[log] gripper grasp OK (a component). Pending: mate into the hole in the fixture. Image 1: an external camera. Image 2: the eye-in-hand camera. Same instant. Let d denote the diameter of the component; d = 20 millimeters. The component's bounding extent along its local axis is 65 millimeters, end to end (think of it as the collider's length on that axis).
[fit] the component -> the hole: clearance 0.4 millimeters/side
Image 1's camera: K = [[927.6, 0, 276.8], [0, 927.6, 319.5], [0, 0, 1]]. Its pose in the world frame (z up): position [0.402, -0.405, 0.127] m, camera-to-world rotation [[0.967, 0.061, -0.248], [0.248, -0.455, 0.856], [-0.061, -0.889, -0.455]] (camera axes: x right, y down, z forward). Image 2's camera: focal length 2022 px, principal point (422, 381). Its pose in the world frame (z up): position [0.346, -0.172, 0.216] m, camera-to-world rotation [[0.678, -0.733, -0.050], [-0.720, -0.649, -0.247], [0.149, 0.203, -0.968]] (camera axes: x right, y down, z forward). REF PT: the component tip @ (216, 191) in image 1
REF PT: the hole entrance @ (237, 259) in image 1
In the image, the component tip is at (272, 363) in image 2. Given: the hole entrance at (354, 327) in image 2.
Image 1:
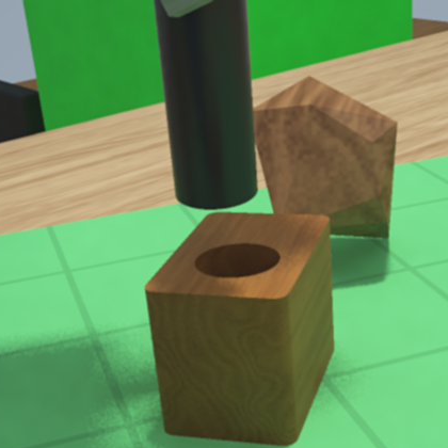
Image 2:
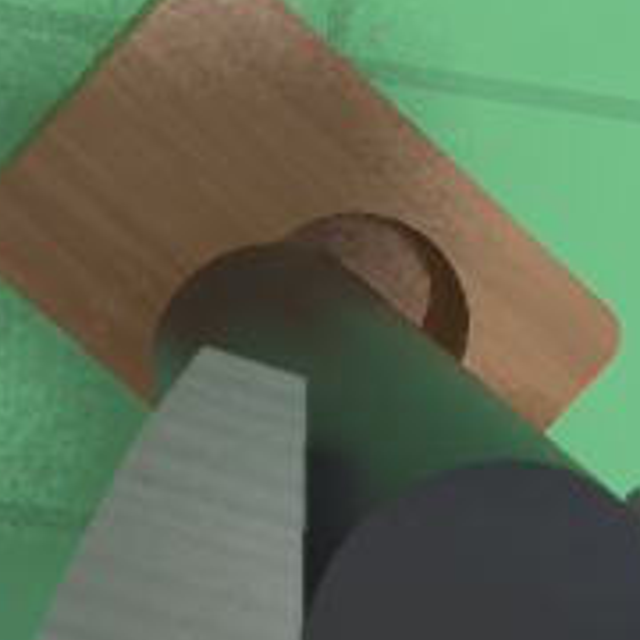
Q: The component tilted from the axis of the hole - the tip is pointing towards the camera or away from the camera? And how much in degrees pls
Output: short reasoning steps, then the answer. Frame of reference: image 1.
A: If it were straight, the component would be seen about 71° from end-on
It's seen about 65° from end-on
Its back end leans 71 - 65 = 6° towards the camera, so its tip points away from the camera
Answer: 6 degrees away
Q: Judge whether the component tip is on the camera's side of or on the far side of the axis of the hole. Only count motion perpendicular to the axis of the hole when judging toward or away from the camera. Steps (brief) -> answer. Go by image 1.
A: Image 1: tip at (216, 191), hole at (237, 259)
Image 2: tip at (272, 363), hole at (354, 327)
Let g be the gap along the axis, d the offset away from image 1's camera, and s the offset to the right in image 1
s ≈ -3.5 mm
In image 1 it looks 16.8 mm out along the axis: 0.92 g + 0.39 d = 16.8
In image 2 it looks -1.2 mm out along the axis: 0.21 g - 0.82 d - 0.54 s = -1.2
Solving: g = 15.0 mm, d = 7.6 mm
Answer: far side
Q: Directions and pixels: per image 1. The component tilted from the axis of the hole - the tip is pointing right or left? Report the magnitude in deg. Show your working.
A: Tip at (216, 191)
30 mm back along its center line: (206, 69)
If it were straight, that would be at (204, 65)
The difference has a component of 1.3 px right
At about 4.45 px/mm, that's 1.3 / 4.45 = 0.3 mm
Its back end leans asin(0.3 / 30) = 1° that way, so its tip points left
Answer: 1 degree left
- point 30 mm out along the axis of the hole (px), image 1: (226, 138)
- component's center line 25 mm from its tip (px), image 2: (334, 442)
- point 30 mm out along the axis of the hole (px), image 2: (401, 398)
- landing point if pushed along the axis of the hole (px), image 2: (259, 330)
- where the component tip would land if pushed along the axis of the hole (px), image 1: (222, 249)
